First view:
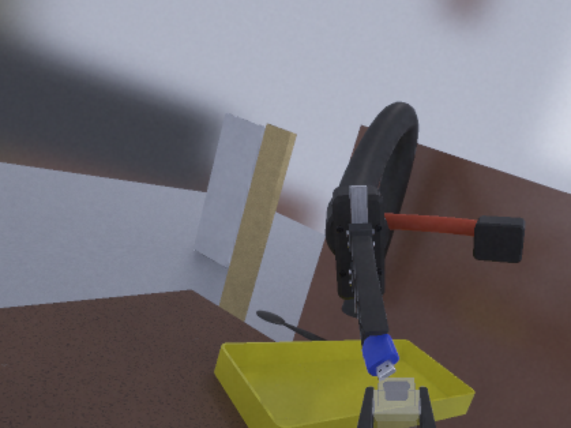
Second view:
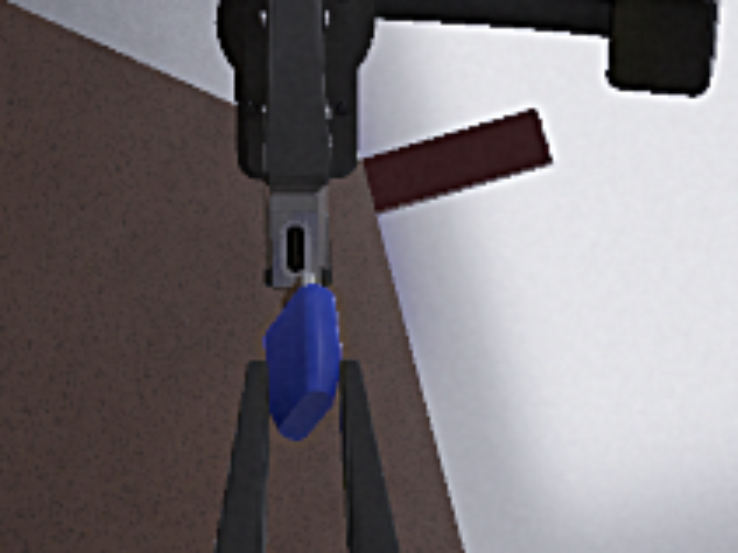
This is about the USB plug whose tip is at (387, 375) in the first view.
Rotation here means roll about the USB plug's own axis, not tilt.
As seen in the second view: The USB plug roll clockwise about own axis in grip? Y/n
Yes

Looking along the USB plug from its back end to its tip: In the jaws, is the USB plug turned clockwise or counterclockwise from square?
Clockwise
